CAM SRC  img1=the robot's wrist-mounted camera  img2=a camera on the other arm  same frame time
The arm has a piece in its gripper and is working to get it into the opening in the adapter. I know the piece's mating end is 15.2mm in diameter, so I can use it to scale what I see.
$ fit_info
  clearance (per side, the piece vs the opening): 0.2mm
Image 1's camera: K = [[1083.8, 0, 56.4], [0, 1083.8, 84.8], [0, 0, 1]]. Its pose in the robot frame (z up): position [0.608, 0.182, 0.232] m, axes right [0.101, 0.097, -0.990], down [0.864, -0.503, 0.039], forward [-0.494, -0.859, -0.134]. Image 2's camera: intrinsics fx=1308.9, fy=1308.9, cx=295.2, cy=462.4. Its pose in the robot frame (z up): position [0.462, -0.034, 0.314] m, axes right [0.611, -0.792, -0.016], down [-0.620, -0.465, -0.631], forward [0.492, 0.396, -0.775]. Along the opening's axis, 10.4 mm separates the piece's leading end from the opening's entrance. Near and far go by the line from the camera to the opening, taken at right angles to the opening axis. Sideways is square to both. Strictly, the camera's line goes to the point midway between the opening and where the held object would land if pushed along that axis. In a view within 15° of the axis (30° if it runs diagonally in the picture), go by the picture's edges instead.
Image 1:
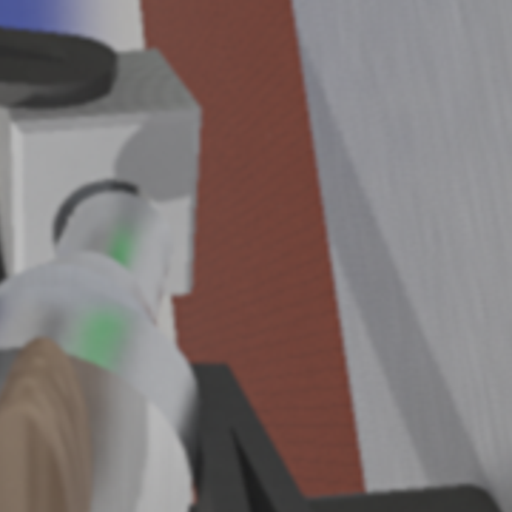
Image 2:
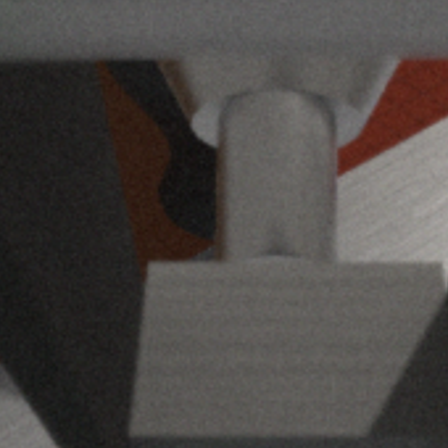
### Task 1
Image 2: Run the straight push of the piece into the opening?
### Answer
Not yet. Tilt the piece's back end 22° away from the viewer, pivoting on its leading end. Shift the piece 4.3 mm to the right. Then guide it straight in.
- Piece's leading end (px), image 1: (119,237)
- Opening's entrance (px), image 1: (105,227)
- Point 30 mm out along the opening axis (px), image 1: (155,346)
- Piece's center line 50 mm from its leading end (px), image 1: (37,491)
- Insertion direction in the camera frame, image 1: [-0.17, -0.37, 0.91]
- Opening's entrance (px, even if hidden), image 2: (312,344)
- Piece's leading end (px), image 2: (276,283)
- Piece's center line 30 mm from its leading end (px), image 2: (277,74)
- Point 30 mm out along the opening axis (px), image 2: (310,186)
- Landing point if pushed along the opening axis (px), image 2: (275,342)
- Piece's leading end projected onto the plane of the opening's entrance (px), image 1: (104,202)
